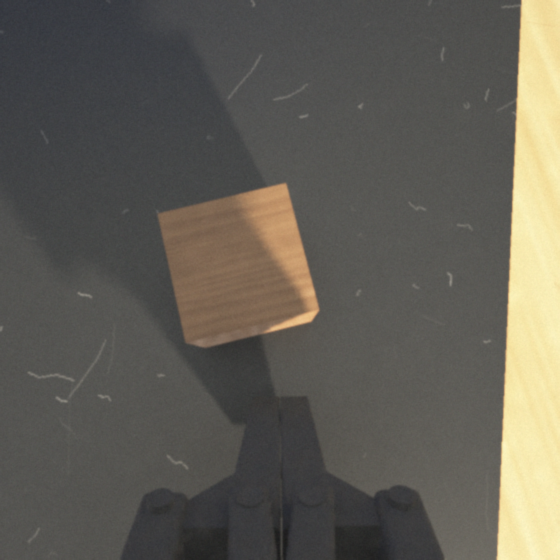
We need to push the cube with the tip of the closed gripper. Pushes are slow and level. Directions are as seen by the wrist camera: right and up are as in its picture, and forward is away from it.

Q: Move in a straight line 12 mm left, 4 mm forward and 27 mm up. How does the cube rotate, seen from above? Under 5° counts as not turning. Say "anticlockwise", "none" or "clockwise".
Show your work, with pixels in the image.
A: The push goes from (280, 436) to (235, 325).
In the image, it goes mostly up.
The center of mass is at (241, 272).
The push's line passes left of the center of mass.
Pushing up, left of the center of mass, turns it clockwise.
Answer: clockwise

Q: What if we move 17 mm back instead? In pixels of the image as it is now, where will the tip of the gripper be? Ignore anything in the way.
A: (280, 461)
